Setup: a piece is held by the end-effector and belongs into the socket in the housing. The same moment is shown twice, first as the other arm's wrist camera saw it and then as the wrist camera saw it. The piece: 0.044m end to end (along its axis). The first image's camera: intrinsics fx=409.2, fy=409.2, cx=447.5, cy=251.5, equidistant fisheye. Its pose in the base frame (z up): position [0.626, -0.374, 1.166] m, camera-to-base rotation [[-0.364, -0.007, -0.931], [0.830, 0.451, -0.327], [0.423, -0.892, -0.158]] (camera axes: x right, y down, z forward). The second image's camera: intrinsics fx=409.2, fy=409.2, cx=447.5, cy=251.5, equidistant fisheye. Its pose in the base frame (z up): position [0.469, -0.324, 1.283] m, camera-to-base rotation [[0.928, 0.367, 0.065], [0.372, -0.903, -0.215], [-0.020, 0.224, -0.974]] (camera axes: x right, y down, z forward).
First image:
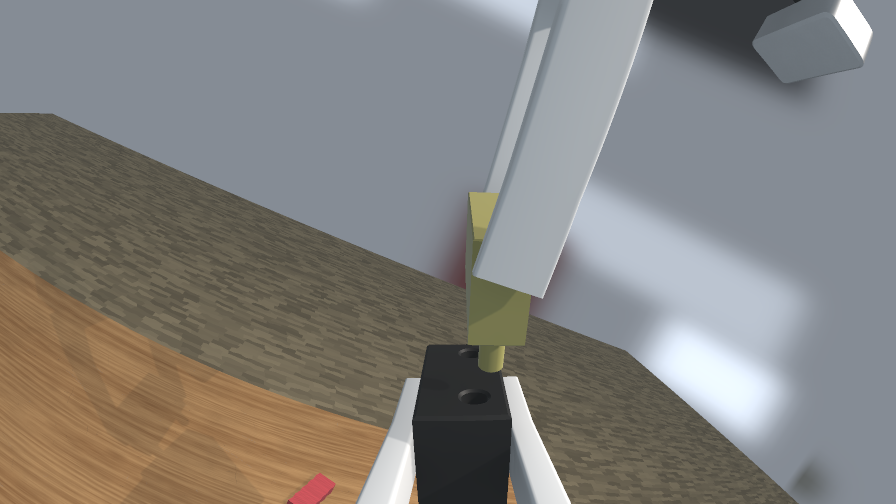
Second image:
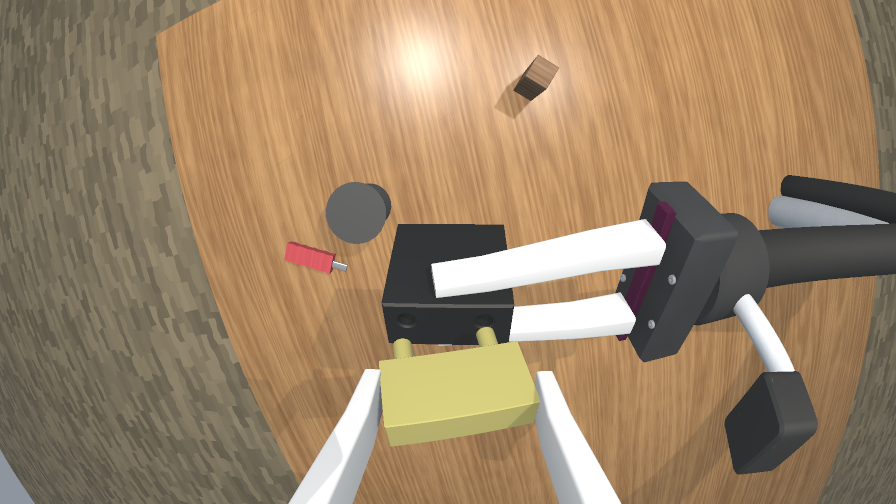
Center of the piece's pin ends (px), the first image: (487, 335)
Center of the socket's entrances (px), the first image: (472, 372)
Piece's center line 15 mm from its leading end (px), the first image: (489, 297)
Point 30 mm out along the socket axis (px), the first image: (472, 290)
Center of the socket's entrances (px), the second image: (445, 321)
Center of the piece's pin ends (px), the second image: (443, 338)
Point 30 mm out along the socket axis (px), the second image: (443, 376)
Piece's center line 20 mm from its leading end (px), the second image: (452, 375)
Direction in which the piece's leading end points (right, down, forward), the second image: [-0.17, -0.58, 0.79]
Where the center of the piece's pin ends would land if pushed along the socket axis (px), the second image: (444, 314)
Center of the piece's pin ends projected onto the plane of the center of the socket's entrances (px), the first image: (486, 371)
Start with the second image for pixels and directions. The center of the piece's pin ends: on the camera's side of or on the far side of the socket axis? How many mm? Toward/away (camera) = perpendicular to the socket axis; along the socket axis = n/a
5 mm to the camera's side
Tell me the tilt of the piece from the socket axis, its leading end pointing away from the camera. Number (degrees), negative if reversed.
+3
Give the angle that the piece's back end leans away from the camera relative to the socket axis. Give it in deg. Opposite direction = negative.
-3
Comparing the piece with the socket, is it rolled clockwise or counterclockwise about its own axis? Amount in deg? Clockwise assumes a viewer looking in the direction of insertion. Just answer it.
0°
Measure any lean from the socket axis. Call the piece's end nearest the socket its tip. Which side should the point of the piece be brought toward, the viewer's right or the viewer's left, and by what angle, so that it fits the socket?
The viewer's right, 11°
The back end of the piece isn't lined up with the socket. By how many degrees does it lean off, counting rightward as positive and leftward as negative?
+11°
